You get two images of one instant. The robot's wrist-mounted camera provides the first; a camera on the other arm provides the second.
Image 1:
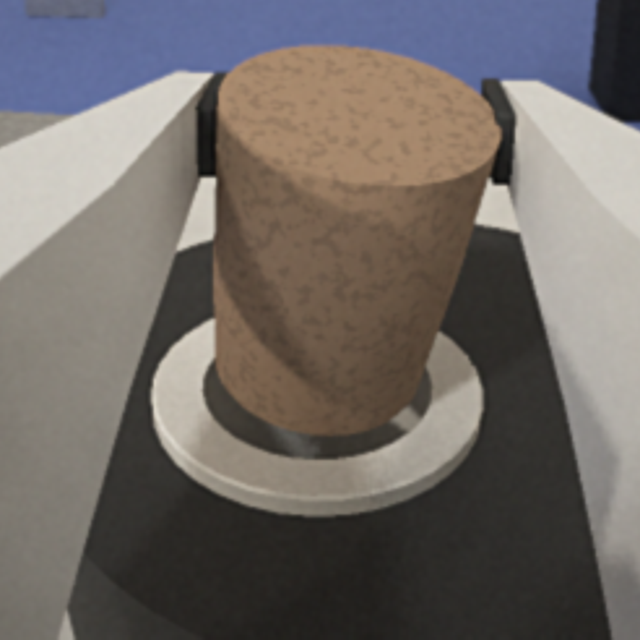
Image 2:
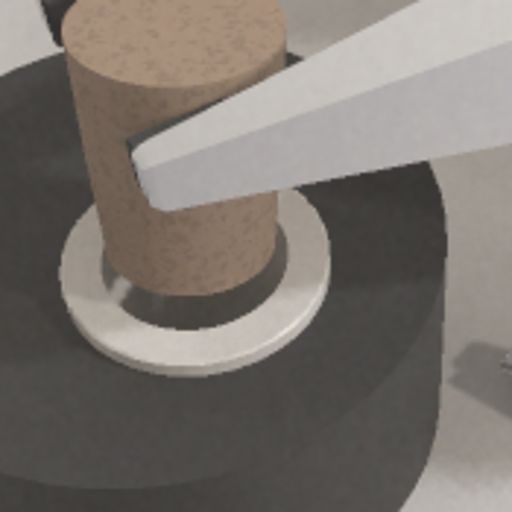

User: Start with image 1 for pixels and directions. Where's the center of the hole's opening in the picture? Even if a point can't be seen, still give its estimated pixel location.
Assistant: (317, 383)
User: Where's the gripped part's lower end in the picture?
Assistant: (318, 359)
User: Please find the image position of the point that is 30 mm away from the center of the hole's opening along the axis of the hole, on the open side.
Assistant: (321, 178)
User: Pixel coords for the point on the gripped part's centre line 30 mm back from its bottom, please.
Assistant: (351, 164)
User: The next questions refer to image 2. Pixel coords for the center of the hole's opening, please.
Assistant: (194, 257)
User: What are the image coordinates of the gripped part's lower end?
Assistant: (190, 240)
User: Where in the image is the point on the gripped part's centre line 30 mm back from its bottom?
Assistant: (178, 72)
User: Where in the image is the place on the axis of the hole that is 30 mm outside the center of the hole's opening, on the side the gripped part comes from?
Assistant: (169, 113)
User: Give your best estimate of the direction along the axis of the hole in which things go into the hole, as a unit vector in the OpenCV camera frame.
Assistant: [0.04, 0.55, 0.83]
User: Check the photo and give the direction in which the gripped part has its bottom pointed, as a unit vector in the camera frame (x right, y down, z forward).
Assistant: [-0.02, 0.68, 0.74]
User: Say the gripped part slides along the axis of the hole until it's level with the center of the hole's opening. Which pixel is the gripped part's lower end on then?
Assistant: (193, 257)
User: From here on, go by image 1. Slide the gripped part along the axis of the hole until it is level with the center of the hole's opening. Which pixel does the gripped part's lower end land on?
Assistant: (317, 382)
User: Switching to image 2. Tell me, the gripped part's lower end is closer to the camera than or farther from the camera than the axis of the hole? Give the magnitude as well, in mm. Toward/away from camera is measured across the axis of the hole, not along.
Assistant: closer, 0.1 mm
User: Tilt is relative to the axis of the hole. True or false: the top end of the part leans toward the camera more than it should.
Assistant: False
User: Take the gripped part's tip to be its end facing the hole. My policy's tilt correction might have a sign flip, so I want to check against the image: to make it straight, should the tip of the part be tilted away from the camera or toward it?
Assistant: The tip should be tilted away from the camera.
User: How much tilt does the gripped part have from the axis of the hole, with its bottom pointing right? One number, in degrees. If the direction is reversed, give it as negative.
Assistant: -4.7
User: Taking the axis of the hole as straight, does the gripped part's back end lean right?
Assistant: yes
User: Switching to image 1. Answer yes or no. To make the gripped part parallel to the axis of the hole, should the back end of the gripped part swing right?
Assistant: no
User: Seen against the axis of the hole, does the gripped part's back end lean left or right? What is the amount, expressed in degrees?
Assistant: right, 6.5 deg
